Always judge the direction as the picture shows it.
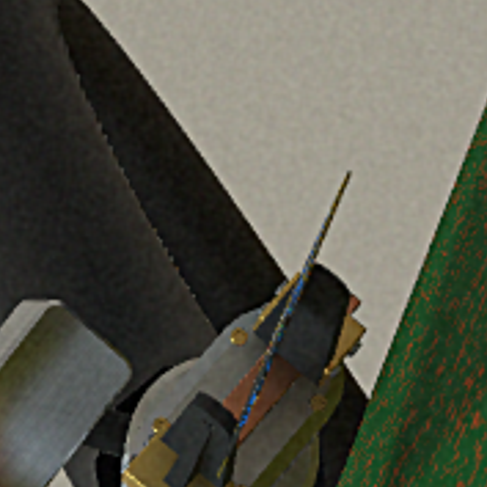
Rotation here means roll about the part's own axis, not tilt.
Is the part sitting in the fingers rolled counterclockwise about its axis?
yes

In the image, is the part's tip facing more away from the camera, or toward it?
toward

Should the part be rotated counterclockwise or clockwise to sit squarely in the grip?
clockwise
